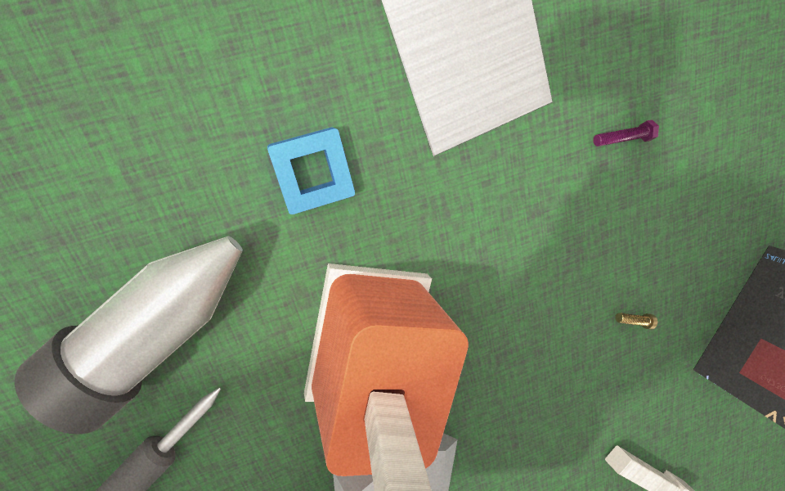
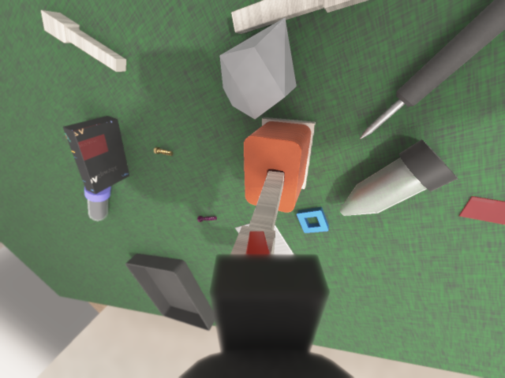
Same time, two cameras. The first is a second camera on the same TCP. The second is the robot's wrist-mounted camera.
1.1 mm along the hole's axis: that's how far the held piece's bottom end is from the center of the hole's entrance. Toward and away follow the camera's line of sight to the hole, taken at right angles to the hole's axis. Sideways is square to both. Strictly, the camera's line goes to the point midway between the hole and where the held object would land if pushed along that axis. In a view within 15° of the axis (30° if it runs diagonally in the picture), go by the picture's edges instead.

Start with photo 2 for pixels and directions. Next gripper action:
Tilt the held piece's back end 8.4° left, pivoting on its tip. Shift the held piece 0.7 mm left. Then guide it straight in.
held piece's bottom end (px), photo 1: (384, 408)
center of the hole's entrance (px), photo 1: (385, 406)
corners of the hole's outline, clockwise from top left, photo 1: (371, 390), (406, 391), (398, 421), (364, 422)
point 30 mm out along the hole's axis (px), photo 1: (416, 480)
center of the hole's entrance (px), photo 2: (275, 177)
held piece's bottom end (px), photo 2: (275, 178)
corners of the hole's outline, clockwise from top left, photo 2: (267, 168), (284, 171), (282, 186), (267, 183)
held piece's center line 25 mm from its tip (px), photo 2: (269, 199)
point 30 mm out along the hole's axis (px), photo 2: (260, 200)
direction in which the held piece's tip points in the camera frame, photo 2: [0.23, -0.55, 0.80]
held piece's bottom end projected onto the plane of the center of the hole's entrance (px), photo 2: (276, 178)
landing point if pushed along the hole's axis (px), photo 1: (383, 406)
